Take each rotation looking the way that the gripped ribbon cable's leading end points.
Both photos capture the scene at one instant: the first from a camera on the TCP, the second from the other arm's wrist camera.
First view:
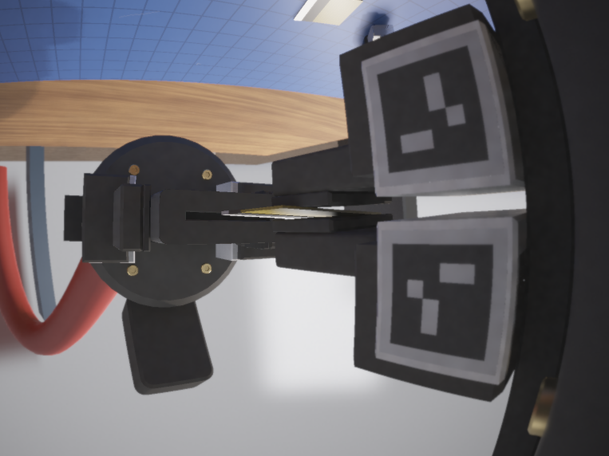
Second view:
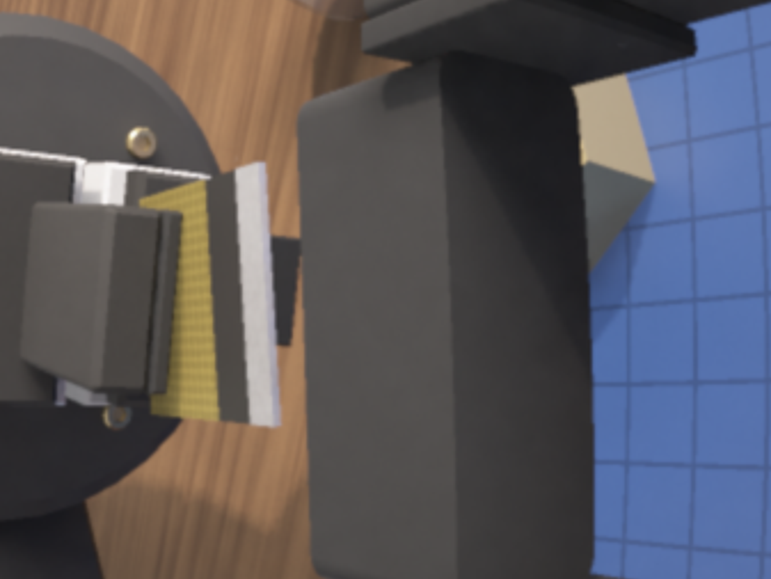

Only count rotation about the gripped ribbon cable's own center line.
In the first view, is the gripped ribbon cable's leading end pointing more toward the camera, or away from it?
Away

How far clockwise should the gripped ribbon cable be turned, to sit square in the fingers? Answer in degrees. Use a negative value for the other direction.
-5

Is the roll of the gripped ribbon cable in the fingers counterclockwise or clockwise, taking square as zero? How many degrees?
Clockwise, 5°
